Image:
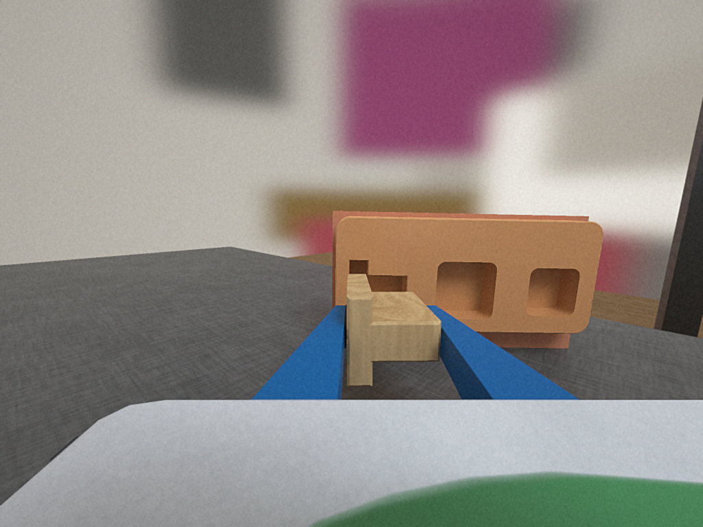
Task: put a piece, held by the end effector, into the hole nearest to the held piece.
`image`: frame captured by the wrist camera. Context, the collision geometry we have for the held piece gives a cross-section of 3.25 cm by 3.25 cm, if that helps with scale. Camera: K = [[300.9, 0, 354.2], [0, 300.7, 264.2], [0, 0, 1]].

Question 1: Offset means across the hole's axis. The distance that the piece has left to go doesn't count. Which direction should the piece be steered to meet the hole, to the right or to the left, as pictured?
It should be steered to the right.
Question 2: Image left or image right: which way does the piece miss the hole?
Image left
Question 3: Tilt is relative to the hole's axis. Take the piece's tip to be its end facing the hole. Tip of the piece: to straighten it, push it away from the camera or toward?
Toward
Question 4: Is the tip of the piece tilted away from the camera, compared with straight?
Yes
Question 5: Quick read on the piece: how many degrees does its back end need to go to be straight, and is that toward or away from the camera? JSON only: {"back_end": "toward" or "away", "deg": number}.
{"back_end": "away", "deg": 3}
